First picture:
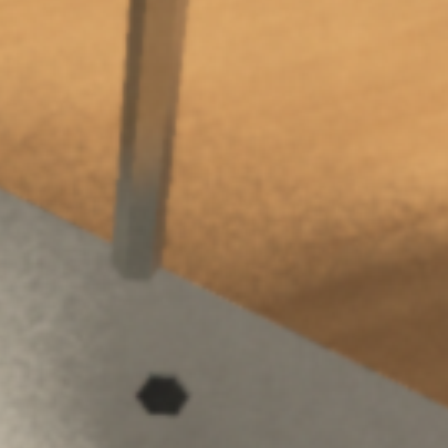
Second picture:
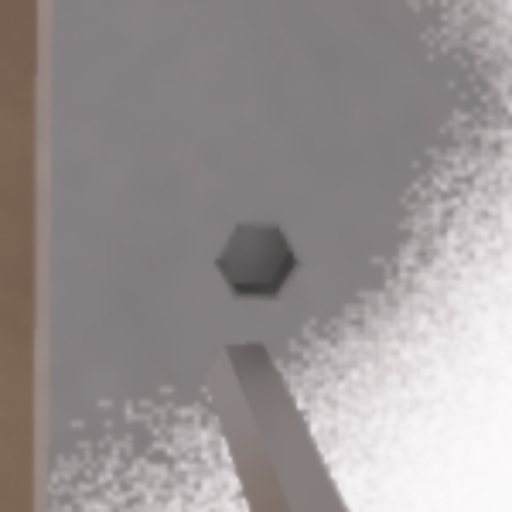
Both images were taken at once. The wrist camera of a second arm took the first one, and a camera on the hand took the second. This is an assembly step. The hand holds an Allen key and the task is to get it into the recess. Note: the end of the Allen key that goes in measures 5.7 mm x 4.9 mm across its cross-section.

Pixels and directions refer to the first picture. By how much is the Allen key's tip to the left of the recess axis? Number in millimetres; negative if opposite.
4.5
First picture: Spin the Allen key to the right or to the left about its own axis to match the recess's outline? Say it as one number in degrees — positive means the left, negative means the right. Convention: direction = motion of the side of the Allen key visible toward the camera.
2
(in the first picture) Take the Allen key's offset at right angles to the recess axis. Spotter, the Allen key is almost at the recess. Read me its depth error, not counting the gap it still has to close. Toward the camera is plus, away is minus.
-4.8 mm
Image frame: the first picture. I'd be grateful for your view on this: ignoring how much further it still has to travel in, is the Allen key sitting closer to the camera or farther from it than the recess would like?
farther
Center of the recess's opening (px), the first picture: (162, 393)
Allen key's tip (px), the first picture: (136, 265)
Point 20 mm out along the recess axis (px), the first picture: (174, 285)
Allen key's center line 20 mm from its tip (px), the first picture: (147, 140)
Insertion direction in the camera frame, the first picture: [-0.05, 0.69, 0.72]
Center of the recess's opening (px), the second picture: (258, 262)
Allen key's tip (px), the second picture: (243, 376)
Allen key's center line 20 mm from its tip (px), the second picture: (266, 431)
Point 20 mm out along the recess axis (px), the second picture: (281, 300)
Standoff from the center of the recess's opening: 17.1 mm
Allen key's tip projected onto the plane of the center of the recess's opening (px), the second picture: (227, 337)
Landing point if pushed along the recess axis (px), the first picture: (128, 357)
